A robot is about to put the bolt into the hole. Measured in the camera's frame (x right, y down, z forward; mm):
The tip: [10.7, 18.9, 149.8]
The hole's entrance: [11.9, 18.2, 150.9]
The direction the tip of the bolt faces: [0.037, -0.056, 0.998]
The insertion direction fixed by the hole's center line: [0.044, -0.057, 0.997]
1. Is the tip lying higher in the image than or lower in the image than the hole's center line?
lower

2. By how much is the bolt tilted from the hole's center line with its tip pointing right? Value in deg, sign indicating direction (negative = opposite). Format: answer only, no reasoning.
0

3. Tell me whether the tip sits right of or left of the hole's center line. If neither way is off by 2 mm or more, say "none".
none
